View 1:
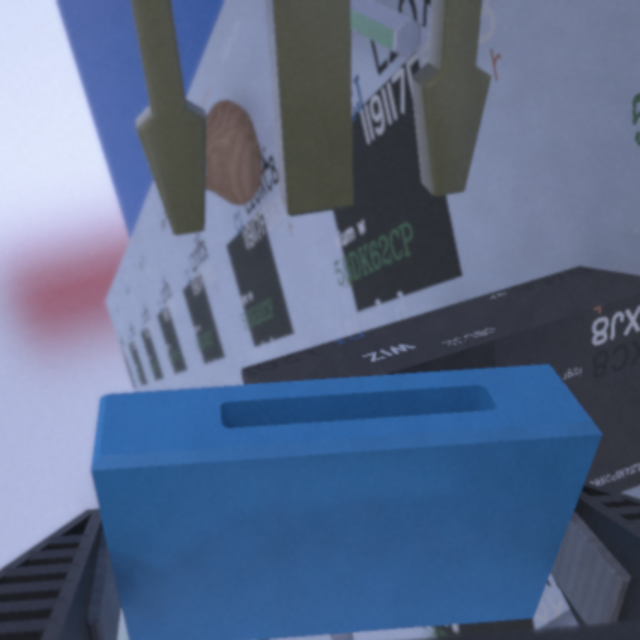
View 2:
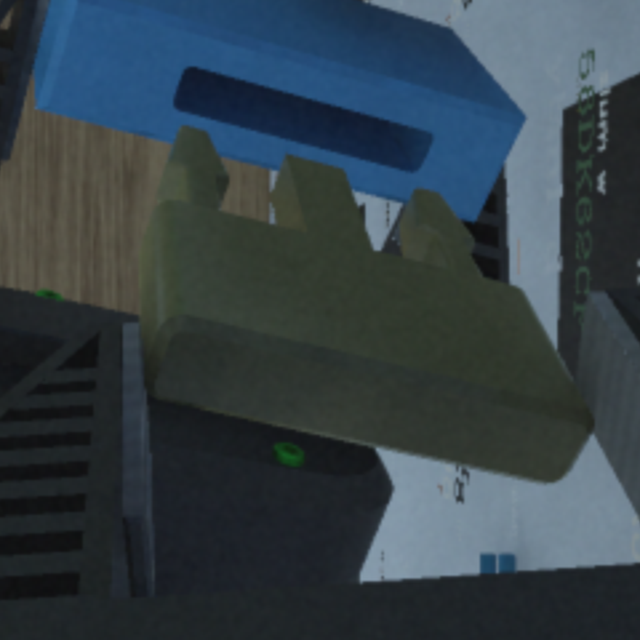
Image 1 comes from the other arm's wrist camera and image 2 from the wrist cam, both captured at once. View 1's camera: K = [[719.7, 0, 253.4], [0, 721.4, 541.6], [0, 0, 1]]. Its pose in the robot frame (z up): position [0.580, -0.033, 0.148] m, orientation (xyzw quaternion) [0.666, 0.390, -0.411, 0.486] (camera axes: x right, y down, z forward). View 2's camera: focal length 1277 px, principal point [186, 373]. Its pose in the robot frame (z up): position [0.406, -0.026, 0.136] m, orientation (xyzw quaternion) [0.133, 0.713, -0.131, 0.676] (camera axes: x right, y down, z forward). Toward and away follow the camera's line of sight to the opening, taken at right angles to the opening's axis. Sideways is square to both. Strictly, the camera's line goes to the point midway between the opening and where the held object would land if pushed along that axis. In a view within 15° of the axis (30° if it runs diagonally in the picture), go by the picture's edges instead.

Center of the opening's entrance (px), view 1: [357, 405]
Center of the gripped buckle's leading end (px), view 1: [315, 205]
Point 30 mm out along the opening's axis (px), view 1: [378, 162]
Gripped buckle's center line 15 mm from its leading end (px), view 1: [308, 44]
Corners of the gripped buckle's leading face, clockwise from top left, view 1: [171, 218], [451, 175], [467, 191], [173, 236]
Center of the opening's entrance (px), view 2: [306, 121]
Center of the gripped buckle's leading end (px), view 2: [306, 181]
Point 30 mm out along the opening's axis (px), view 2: [357, 225]
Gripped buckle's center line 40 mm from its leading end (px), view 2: [361, 365]
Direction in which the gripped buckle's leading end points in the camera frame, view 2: [-0.05, -0.54, 0.84]
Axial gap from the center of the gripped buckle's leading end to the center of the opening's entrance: 25.4 mm
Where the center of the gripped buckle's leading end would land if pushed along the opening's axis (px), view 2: [268, 96]
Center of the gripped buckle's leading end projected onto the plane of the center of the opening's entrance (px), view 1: [309, 401]

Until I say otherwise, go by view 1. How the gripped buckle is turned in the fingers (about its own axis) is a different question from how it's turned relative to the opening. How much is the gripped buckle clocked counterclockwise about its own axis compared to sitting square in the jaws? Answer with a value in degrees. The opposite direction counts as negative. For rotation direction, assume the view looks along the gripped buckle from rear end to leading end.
-20

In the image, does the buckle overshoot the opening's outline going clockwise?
No.

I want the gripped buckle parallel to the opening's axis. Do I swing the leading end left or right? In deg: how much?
Left, 5°

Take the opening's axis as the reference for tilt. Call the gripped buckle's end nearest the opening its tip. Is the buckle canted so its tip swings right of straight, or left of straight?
Right
